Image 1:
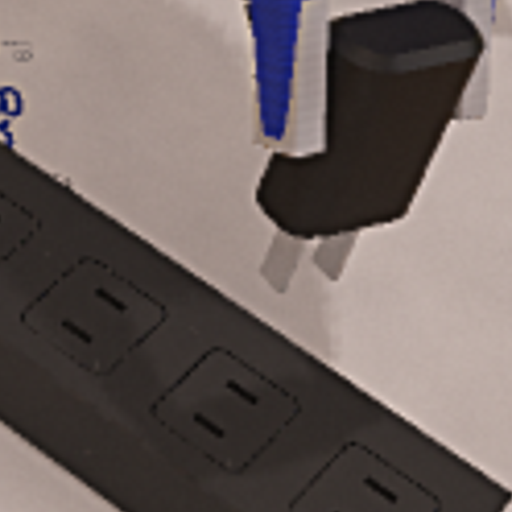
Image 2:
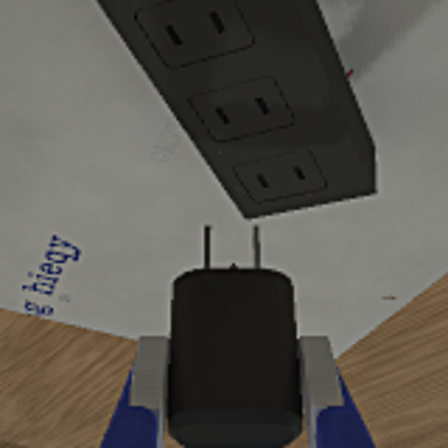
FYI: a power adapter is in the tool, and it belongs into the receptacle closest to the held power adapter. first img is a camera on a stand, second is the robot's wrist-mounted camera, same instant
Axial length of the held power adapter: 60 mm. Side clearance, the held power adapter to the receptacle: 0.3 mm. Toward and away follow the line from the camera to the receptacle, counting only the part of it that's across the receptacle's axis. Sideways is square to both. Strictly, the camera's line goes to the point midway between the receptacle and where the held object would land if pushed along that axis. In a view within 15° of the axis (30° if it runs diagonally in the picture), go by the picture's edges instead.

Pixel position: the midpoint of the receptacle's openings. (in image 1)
(225, 409)
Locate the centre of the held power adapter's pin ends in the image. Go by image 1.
(297, 277)
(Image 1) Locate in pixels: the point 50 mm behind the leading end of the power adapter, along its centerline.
(389, 72)
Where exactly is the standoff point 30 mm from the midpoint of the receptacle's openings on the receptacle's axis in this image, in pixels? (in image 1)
(276, 317)
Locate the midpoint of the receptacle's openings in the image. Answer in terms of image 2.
(242, 111)
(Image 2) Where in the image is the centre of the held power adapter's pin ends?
(231, 232)
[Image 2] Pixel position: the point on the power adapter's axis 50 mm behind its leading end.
(234, 396)
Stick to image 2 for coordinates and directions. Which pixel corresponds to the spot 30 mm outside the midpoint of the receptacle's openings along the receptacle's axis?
(237, 192)
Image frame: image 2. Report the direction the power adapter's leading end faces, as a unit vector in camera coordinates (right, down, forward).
[-0.01, -0.78, 0.62]
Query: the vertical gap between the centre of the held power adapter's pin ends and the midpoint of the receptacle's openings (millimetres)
43 mm
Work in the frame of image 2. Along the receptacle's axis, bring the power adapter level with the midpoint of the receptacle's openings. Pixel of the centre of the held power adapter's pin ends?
(240, 112)
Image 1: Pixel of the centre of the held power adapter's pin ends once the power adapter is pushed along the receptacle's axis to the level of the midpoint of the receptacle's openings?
(224, 411)
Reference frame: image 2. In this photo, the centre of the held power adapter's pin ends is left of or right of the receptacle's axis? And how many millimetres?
left, 1 mm
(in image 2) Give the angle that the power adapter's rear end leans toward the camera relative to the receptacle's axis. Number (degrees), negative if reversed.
7.2
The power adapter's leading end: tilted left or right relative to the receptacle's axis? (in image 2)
left
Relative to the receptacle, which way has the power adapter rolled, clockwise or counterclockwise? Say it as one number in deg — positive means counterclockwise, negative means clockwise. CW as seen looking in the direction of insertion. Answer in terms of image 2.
-23.7
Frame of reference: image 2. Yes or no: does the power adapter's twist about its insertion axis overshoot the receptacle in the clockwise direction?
Yes
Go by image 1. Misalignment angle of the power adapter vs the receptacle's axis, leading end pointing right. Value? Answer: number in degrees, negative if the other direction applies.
3.6
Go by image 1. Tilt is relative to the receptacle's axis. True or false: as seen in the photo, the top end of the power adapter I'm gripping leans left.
True
